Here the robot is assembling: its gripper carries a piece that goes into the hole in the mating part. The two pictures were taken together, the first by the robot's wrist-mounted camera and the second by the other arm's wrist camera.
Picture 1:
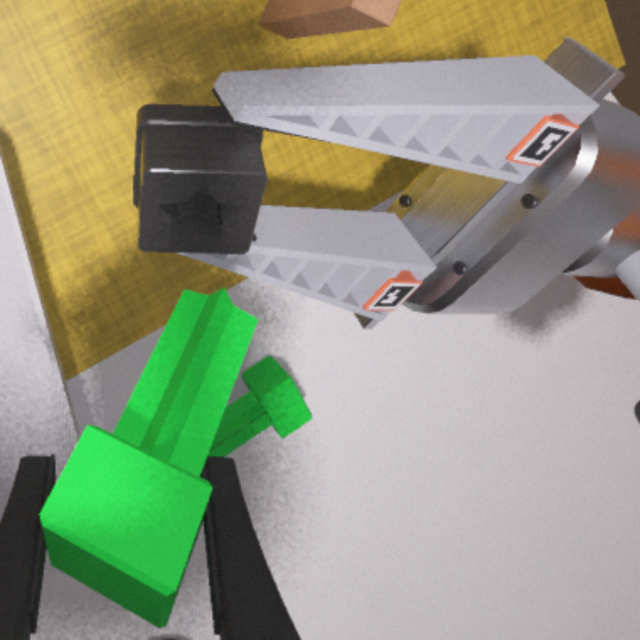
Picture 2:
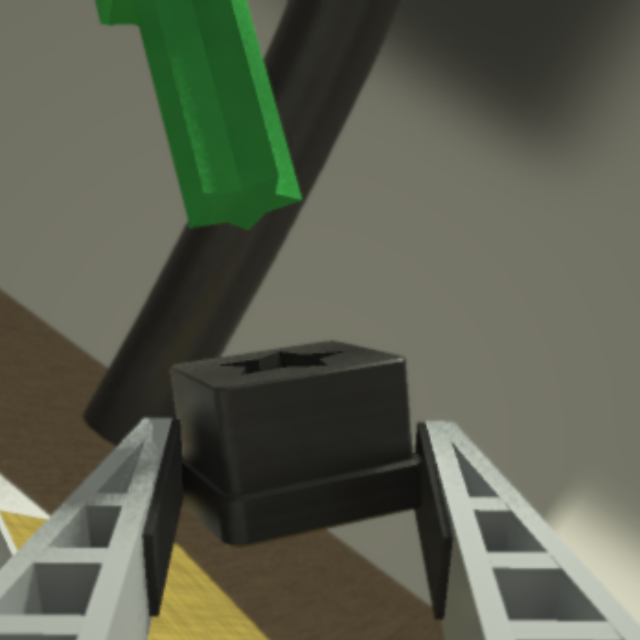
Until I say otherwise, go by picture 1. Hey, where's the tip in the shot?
(219, 310)

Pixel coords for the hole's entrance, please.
(199, 215)

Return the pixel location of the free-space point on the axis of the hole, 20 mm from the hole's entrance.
(205, 281)

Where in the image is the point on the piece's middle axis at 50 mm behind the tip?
(123, 532)

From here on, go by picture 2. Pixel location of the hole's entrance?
(282, 361)

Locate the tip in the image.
(244, 206)

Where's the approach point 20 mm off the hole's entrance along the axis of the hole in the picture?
(268, 235)

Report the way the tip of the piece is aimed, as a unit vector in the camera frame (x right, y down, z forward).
[0.25, 0.95, -0.17]

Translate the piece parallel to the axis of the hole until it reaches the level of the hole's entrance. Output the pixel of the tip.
(262, 367)

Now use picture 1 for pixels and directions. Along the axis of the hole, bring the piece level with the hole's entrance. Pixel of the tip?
(210, 227)

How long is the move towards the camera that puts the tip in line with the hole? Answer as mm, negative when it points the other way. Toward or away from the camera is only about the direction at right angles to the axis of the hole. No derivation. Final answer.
5.0

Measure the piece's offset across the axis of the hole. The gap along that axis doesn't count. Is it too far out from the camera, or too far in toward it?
Too far out from the camera, 5.0 mm.

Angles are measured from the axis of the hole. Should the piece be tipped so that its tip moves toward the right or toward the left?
Its tip should move toward the left.

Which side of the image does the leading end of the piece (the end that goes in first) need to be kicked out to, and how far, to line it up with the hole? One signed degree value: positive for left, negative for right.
25°

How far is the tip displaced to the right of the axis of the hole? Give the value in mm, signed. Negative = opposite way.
2.5

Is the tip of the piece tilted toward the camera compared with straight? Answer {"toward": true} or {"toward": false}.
{"toward": false}

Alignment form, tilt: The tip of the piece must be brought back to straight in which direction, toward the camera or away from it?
The tip must be brought back 4° toward the camera.
